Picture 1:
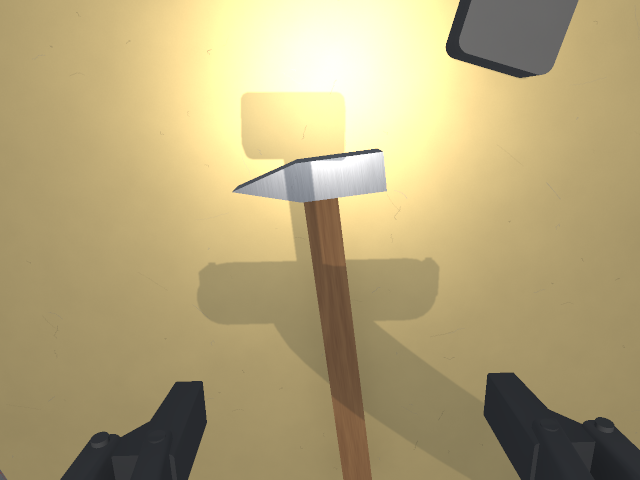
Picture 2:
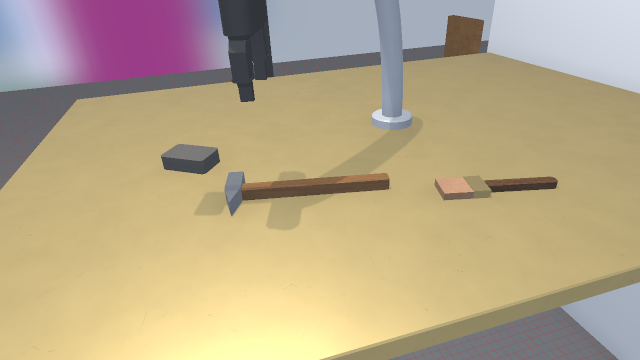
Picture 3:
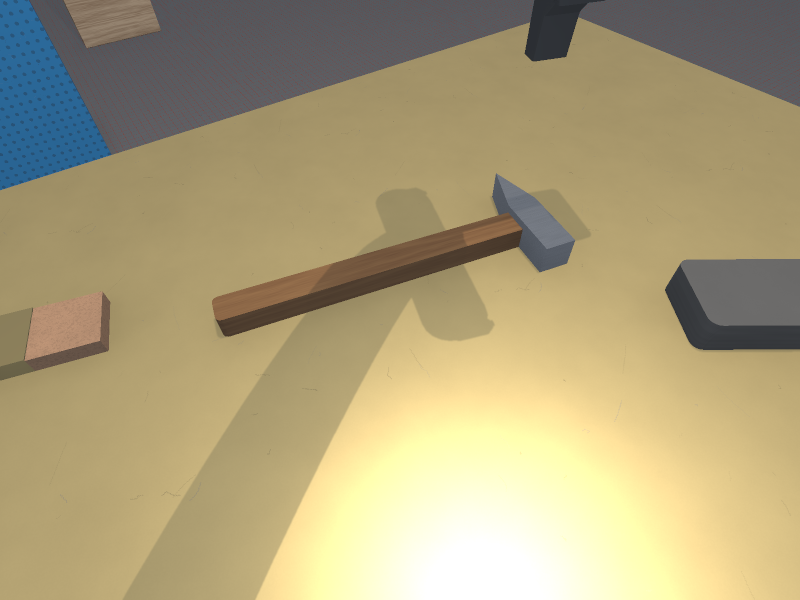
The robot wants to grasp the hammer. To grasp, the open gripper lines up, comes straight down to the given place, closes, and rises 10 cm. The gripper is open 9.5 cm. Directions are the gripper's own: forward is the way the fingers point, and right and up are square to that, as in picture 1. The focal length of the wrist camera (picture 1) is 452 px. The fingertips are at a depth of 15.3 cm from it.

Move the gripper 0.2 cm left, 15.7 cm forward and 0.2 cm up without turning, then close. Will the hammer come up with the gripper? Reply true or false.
true

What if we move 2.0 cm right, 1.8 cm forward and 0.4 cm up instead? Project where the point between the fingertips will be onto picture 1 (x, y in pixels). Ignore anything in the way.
(395, 359)

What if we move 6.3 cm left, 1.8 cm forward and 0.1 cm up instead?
(173, 371)
